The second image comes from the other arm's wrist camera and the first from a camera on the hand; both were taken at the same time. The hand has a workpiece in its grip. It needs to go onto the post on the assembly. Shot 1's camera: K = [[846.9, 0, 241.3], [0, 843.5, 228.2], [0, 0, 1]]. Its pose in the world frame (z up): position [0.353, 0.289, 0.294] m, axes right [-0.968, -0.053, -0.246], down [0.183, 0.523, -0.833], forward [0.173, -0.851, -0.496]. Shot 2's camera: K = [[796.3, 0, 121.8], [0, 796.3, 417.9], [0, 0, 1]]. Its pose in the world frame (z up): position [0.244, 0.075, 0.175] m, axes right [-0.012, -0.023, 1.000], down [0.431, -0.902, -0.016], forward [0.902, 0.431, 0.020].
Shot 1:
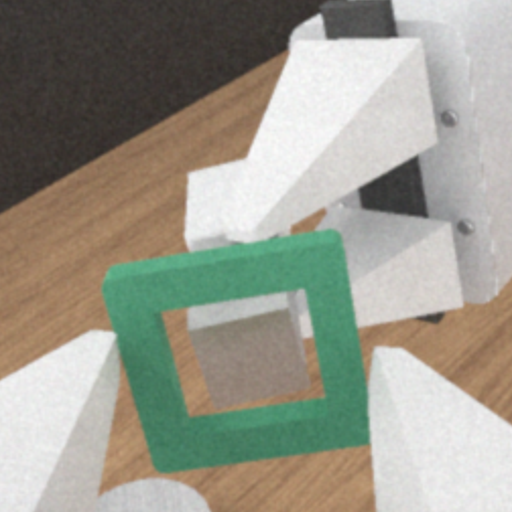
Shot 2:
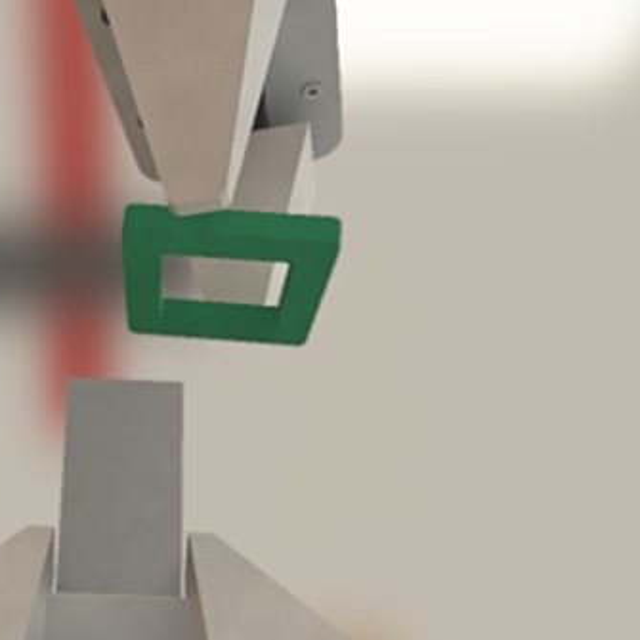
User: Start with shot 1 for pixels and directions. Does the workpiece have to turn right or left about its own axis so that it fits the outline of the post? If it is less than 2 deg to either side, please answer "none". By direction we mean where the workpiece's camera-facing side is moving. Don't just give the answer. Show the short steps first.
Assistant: Across its leading end, its midline runs from (133, 365) to (357, 330)
Matched to the post, that would run from (135, 370) to (356, 324)
So it's rolled about 3° right
=> Left

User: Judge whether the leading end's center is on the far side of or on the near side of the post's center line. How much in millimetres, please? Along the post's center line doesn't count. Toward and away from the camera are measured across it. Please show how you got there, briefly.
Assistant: Shot 1: leading end at (244, 348), post at (250, 360)
Shot 2: leading end at (222, 294), post at (124, 400)
Let g be the gap along the axis, d the offset away from shot 1's camera, and s the offset to the right in shot 1
s ≈ -1.1 mm
In shot 1 it looks -2.2 mm out along the axis: 0.59 g + 0.81 d = -2.2
In shot 2 it looks 23.0 mm out along the axis: 0.93 g - 0.07 d + 0.35 s = 23.0
Solving: g = 23.6 mm, d = -19.9 mm
=> 19.9 mm to the near side

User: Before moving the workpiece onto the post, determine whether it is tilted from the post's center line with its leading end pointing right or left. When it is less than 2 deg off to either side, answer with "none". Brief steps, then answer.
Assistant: Leading end at (244, 348)
10 mm back along its center line: (242, 379)
If it were straight, that would be at (245, 382)
The difference has a component of 3.3 px left
At about 5.89 px/mm, that's 3.3 / 5.89 = 0.6 mm
Its tail end leans asin(0.6 / 10) = 3° that way, so its leading end points right
=> Right

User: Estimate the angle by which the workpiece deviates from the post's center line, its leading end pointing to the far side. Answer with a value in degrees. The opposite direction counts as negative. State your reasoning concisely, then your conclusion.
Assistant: If it were straight, the workpiece would be seen about 35° from end-on
It's seen about 31° from end-on
Its tail end leans 35 - 31 = 4° to the near side, so its leading end points to the far side
=> +4

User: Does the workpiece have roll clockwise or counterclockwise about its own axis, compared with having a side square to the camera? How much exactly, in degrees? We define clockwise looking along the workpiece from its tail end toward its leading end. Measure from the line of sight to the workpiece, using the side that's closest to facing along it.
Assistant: 14 deg counterclockwise

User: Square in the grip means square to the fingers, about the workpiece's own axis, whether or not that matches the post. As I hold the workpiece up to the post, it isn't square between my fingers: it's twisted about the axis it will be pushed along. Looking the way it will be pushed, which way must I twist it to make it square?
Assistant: Clockwise
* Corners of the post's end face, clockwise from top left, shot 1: (187, 331), (288, 307), (310, 388), (214, 409)
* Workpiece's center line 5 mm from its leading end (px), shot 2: (223, 273)
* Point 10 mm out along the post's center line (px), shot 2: (126, 355)
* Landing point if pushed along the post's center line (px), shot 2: (223, 398)
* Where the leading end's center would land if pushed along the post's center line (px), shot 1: (240, 281)

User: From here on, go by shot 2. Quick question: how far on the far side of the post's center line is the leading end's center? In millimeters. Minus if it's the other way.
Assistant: -1.4

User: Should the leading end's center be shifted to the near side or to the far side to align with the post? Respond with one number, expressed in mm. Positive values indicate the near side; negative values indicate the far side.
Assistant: -1.4
